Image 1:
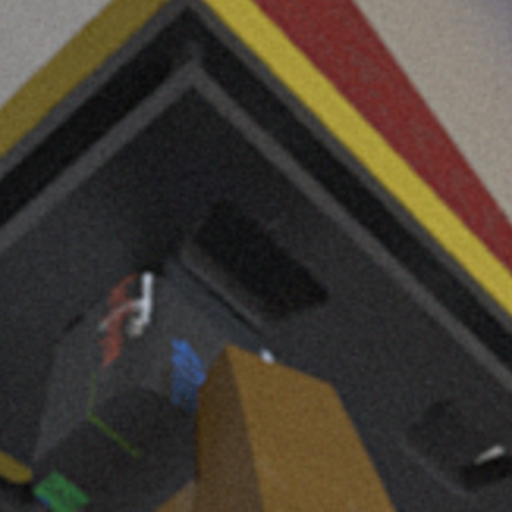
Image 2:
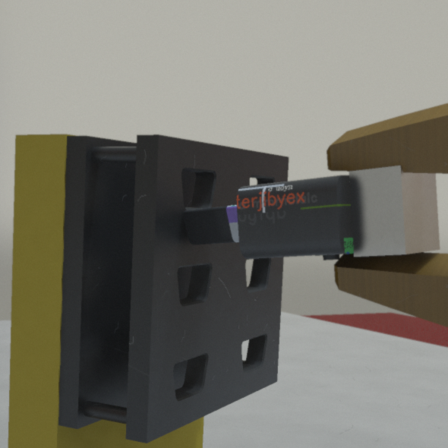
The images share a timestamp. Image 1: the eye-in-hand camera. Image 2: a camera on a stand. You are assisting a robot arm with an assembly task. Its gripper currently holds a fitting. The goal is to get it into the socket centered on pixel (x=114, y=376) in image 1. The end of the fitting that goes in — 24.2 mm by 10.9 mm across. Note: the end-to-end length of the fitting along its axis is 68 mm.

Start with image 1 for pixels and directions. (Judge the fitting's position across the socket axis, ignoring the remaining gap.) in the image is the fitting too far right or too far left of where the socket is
too far right
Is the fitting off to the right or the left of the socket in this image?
The right
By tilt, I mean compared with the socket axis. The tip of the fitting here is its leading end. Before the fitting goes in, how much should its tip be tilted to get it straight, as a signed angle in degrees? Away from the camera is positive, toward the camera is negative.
-11°
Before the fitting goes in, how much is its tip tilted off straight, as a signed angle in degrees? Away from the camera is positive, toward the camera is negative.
+11°
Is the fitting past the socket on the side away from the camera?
No
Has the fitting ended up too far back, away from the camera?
No
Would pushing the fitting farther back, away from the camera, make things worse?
No
